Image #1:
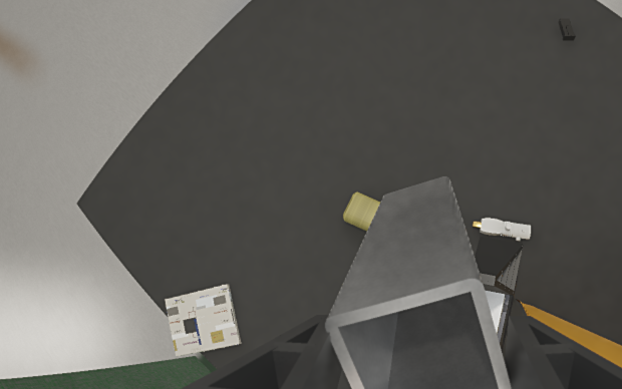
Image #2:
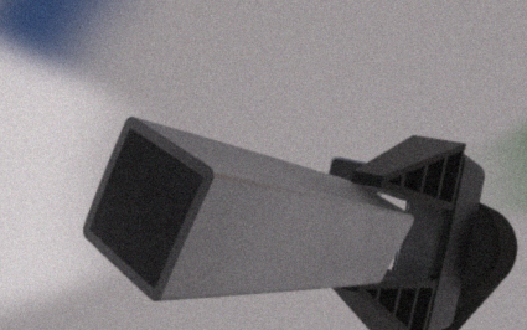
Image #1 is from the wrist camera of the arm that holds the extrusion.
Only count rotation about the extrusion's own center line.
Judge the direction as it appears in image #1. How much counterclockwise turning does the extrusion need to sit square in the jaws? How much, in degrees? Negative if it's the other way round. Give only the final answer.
-17

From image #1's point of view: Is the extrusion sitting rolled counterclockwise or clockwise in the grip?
counterclockwise

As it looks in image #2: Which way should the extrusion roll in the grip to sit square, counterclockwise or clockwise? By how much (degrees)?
counterclockwise, 17°
